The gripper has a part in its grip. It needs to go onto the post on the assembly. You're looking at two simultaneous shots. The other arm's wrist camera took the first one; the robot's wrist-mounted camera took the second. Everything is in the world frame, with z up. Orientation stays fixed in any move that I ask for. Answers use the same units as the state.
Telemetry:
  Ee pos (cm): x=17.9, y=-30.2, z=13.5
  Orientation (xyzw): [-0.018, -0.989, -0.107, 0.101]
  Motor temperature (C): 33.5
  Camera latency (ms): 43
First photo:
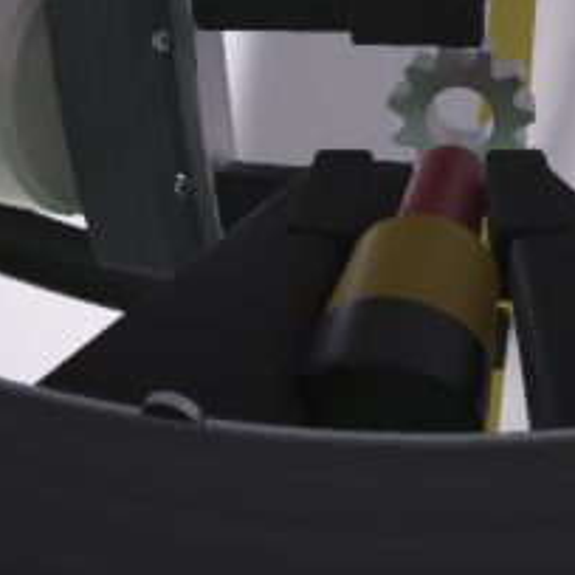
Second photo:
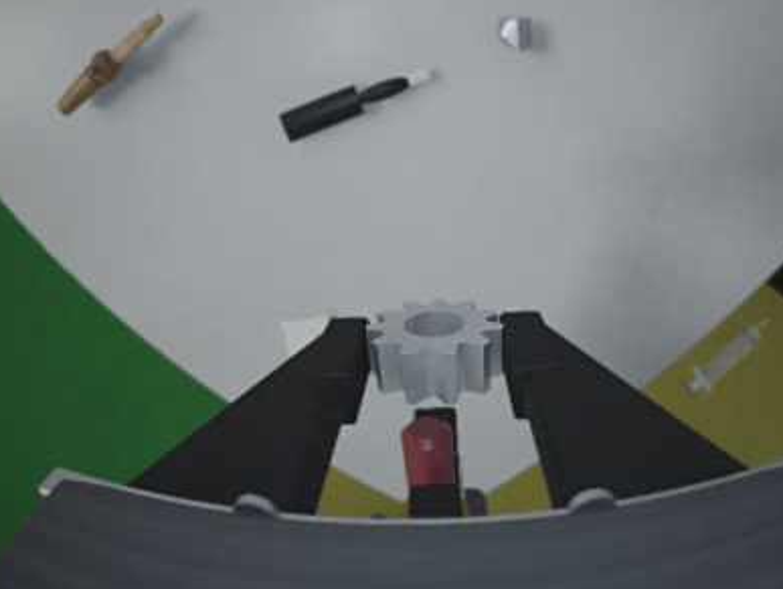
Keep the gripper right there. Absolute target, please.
x=17.9, y=-30.2, z=13.5
